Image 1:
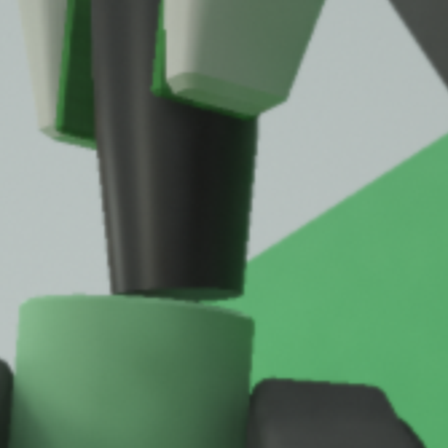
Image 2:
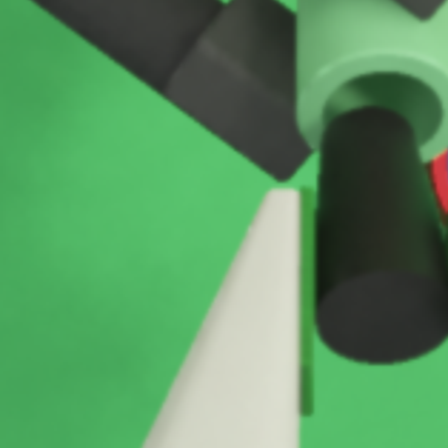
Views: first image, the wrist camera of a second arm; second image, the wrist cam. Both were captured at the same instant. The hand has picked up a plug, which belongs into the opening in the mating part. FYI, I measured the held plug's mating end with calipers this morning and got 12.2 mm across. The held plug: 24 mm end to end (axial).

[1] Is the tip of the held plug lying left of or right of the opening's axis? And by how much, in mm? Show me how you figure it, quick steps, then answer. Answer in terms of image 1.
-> Tip at [177, 296], opening at [136, 310]
Gap along the axis ≈ 1.3 mm
Pushed straight in, it lands at [175, 313]
Its miss has a component of 38.9 px right
Scale that way ≈ 13.35 px/mm
Offset = 38.9 / 13.35 = 2.9 mm
=> right, 2.9 mm
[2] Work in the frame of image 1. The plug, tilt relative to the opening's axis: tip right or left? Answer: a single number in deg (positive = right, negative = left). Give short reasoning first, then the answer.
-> Tip at [177, 296]
10 mm back along its center line: [176, 162]
If it were straight, that would be at [187, 163]
The difference has a component of 10.7 px left
At about 13.36 px/mm, that's 10.7 / 13.36 = 0.8 mm
Its rear end leans asin(0.8 / 10) = 5° that way, so its tip points right
=> 5
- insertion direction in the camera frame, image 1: [-0.08, 1.00, -0.01]
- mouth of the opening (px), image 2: [382, 116]
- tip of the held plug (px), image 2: [367, 142]
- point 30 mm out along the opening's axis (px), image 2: [397, 358]
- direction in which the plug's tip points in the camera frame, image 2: [-0.04, -0.70, 0.71]
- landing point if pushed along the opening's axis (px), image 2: [367, 133]
